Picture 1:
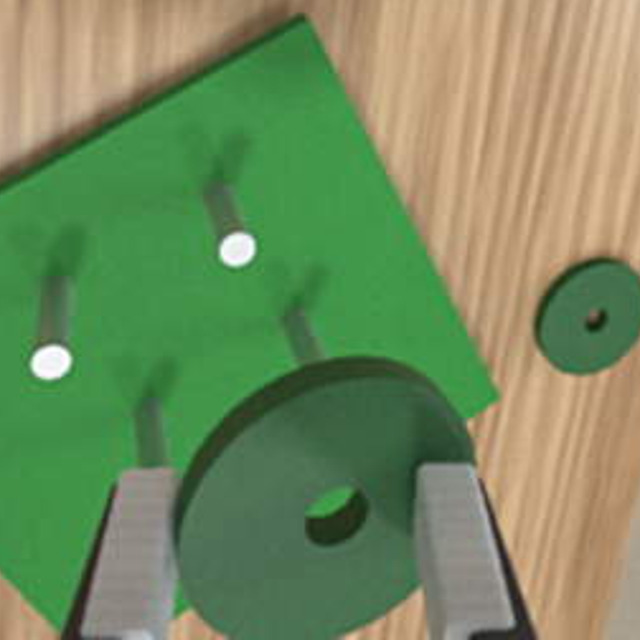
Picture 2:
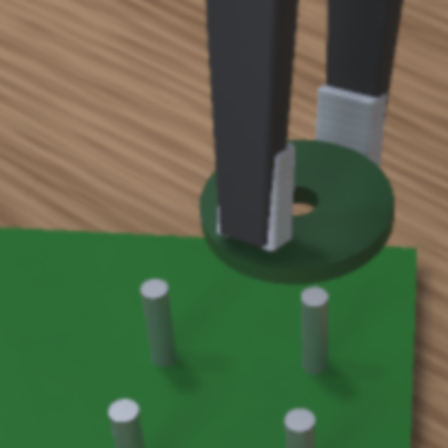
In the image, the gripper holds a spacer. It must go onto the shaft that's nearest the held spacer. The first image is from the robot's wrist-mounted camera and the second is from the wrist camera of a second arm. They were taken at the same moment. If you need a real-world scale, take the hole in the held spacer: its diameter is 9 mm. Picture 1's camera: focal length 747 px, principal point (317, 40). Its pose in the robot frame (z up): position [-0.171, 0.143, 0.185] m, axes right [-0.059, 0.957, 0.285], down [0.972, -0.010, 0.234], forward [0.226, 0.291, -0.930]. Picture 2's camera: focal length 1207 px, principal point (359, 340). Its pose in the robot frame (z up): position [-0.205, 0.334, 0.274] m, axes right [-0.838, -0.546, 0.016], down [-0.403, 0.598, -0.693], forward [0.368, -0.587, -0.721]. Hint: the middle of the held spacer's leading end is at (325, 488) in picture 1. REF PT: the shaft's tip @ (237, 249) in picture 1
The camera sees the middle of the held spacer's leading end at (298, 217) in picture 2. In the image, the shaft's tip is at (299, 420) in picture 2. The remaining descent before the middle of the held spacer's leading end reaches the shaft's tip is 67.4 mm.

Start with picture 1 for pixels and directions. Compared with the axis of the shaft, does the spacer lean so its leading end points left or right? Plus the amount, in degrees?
left, 2°

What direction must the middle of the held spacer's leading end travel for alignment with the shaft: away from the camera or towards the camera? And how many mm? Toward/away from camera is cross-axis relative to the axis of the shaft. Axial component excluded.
away, 1 mm

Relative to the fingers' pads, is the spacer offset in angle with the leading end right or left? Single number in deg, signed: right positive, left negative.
-17

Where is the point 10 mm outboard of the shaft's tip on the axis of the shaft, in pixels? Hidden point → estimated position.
(246, 273)

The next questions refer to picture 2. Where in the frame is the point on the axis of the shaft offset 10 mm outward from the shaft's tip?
(299, 394)

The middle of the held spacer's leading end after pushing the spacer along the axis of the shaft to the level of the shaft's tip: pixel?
(303, 419)

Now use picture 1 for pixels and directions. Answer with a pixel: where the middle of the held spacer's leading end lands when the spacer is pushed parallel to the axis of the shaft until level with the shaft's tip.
(235, 247)

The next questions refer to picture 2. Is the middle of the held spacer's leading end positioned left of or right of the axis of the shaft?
right

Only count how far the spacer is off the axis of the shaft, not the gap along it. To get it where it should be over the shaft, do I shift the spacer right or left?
left
